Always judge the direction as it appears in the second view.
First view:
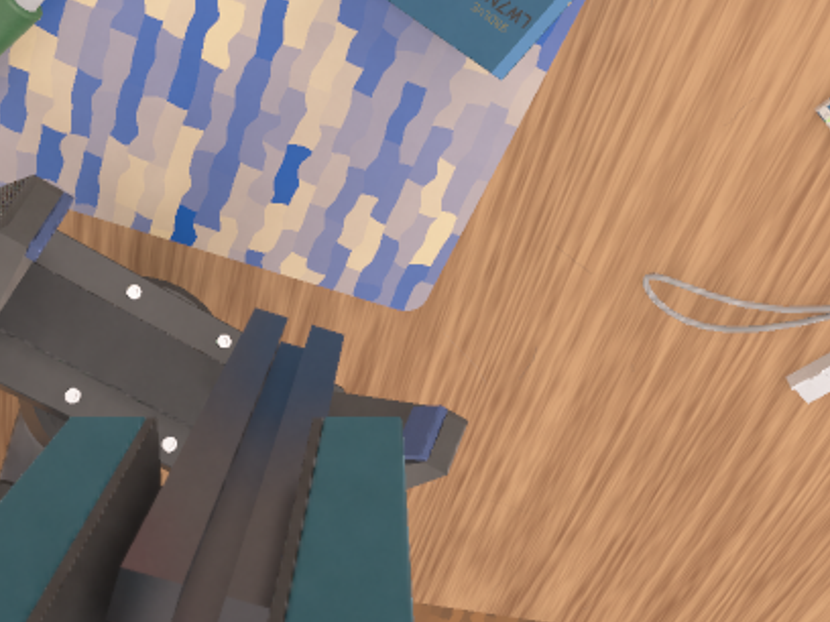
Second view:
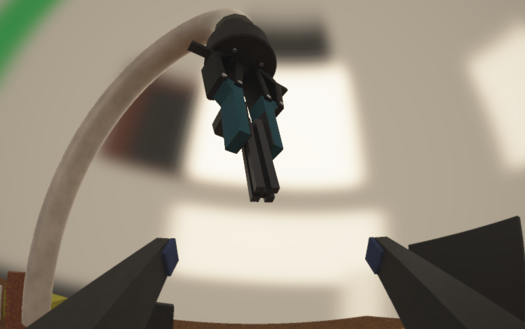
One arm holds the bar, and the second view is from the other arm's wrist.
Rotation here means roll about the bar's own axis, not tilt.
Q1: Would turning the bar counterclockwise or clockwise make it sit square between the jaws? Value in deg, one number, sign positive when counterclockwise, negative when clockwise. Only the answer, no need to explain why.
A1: -17.8
